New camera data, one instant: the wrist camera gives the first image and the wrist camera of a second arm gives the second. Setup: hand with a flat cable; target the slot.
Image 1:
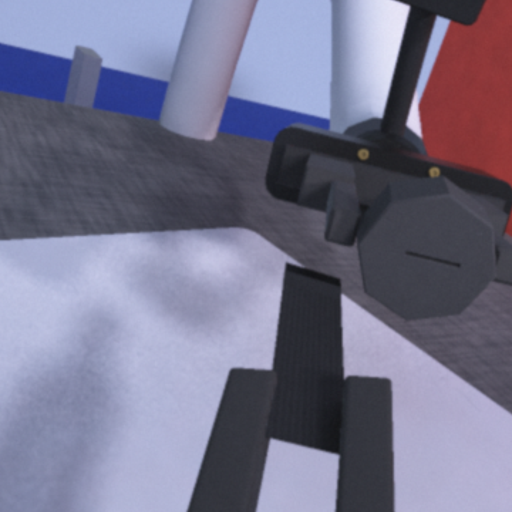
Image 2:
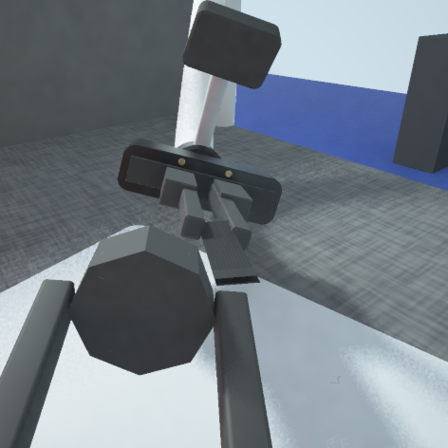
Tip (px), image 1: (313, 271)
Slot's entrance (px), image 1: (432, 259)
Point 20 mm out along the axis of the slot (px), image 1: (441, 296)
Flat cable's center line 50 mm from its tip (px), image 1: (307, 414)
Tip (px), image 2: (238, 283)
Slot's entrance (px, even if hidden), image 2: (143, 281)
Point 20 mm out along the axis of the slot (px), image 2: (148, 250)
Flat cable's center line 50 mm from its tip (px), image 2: (215, 227)
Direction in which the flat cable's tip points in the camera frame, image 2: [0.06, 0.28, -0.96]
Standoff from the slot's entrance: 11.4 mm
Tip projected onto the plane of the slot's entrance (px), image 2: (242, 304)
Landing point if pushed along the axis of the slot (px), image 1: (316, 251)

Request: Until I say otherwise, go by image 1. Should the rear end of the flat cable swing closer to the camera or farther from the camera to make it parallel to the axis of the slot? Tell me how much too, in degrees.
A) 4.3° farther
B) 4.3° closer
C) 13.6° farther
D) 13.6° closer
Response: B

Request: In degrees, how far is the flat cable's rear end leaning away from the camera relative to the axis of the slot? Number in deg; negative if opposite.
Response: 4.3

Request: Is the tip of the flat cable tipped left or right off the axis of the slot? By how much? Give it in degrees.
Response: Left, 3.2°

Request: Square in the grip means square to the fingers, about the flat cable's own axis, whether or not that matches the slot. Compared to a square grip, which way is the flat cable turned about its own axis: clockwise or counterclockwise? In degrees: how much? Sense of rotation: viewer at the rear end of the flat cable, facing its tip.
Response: Clockwise, 17.6°

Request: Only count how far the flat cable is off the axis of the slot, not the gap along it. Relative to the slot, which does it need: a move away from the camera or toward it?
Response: away

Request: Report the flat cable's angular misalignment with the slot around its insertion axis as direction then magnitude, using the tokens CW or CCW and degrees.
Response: CW 6.8

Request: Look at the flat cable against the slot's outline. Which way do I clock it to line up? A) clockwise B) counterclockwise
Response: B

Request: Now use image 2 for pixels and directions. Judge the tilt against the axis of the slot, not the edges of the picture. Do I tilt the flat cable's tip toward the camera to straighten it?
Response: No.

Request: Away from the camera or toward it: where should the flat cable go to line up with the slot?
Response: Toward it

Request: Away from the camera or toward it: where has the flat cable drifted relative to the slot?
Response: Away from it

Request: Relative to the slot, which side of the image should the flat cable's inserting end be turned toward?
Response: Left

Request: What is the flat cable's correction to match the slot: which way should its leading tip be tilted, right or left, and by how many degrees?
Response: Left, 4.6 degrees
